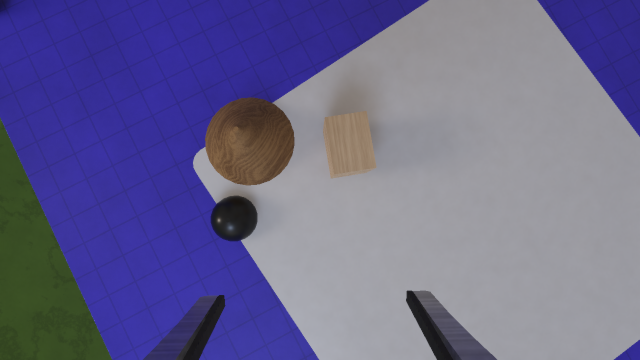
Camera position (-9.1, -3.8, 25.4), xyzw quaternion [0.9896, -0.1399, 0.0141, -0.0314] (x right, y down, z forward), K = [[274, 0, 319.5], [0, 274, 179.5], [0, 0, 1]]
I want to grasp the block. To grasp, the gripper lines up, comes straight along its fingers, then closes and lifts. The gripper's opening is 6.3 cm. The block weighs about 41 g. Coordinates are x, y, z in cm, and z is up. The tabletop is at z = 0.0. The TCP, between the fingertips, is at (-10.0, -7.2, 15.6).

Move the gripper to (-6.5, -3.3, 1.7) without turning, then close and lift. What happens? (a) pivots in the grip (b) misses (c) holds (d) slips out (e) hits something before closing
b

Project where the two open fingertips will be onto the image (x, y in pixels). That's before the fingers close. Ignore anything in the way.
(305, 184) and (378, 183)

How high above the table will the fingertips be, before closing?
1.7 cm
